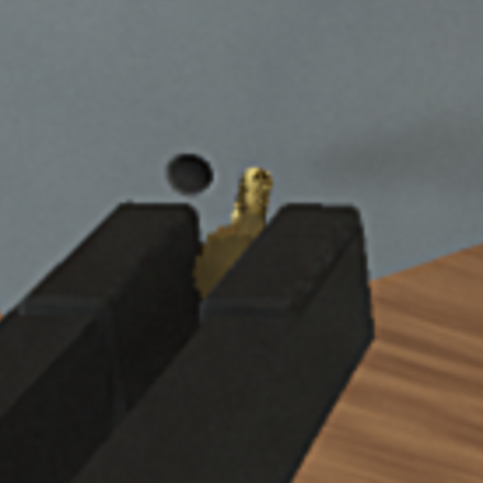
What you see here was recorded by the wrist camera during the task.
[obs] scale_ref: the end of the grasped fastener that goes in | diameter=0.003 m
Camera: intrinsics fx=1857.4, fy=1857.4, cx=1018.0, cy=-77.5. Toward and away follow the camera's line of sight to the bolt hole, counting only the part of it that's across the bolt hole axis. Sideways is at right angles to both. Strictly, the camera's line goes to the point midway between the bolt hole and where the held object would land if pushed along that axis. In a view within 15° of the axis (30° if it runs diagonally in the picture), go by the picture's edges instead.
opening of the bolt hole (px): (190, 174)
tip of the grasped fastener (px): (256, 181)
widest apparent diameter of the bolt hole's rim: 45 px
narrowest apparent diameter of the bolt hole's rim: 39 px
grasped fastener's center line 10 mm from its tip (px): (248, 222)
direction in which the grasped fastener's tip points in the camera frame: [-0.30, -0.25, 0.92]
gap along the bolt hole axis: 2.9 mm
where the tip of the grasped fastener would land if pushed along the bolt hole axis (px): (268, 169)
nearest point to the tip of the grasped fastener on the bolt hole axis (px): (177, 186)
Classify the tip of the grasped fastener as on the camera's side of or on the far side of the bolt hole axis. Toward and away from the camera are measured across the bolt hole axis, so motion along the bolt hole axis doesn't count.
camera's side
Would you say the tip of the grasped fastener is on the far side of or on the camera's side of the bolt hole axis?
camera's side
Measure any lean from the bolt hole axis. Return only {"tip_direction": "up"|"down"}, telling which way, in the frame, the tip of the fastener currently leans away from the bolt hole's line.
{"tip_direction": "up"}
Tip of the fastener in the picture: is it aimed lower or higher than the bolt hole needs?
higher
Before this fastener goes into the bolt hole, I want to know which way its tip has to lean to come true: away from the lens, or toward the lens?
Toward the lens
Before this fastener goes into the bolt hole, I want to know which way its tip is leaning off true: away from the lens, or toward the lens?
Away from the lens
